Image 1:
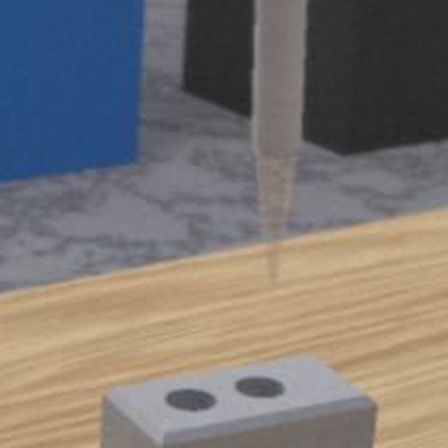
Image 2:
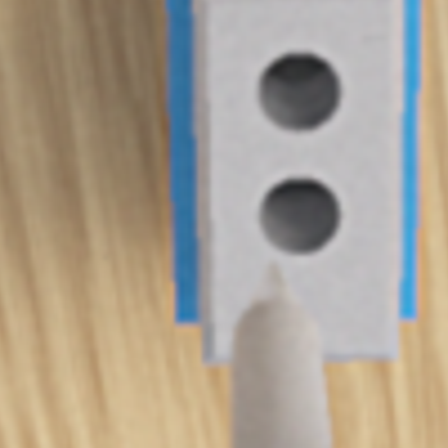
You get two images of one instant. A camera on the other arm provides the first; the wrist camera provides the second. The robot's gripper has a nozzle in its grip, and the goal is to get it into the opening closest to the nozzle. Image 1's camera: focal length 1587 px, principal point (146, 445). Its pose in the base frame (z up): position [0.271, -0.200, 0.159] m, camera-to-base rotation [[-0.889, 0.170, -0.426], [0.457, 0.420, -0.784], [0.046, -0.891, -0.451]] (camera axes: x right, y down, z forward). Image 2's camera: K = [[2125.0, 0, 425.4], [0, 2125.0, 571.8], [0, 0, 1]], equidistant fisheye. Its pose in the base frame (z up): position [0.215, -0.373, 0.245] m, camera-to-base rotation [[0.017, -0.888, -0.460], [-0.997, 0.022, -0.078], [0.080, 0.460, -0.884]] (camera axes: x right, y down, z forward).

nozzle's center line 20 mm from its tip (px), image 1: (276, 142)
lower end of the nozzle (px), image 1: (272, 281)
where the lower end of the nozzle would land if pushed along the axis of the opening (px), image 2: (269, 203)
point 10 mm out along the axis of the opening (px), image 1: (265, 324)
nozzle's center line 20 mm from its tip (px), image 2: (275, 341)
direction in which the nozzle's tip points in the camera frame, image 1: [0.01, 0.88, 0.48]
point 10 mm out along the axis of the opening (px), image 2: (302, 251)
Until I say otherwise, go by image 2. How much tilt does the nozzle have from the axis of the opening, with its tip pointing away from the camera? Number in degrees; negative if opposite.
4
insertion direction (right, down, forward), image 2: [-0.08, -0.46, 0.88]
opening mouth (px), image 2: (299, 216)
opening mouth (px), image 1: (260, 387)
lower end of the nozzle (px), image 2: (272, 267)
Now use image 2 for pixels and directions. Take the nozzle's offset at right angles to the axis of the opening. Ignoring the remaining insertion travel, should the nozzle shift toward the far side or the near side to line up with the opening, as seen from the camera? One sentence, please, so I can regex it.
It should shift toward the far side.
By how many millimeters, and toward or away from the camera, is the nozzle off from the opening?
1.4 mm toward the camera.
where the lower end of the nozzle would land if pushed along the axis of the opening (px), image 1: (262, 396)
